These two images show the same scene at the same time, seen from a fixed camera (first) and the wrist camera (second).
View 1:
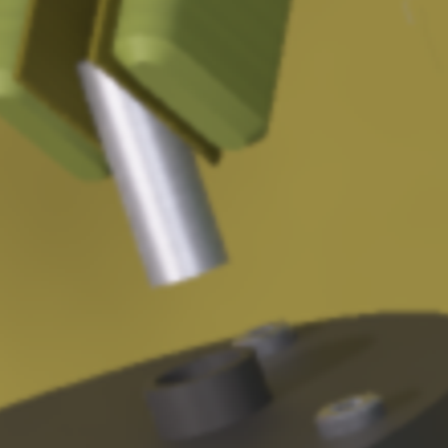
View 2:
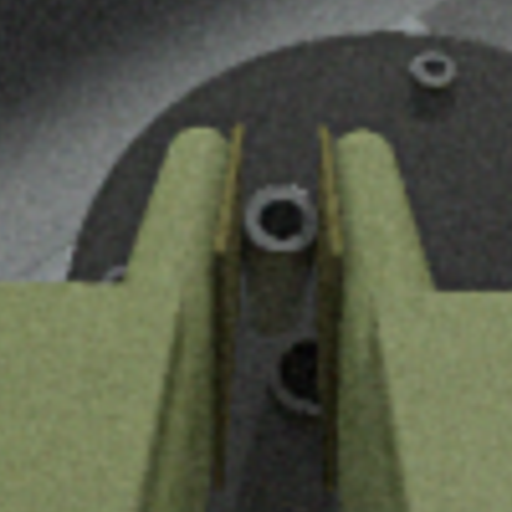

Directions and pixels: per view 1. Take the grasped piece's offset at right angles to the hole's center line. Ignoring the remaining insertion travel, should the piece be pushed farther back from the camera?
Yes.
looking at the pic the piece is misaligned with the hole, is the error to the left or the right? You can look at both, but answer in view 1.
to the right
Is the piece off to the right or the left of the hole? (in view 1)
It's off to the right.
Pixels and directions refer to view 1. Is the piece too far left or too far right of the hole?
right
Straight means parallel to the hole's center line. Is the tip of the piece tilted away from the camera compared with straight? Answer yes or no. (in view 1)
no
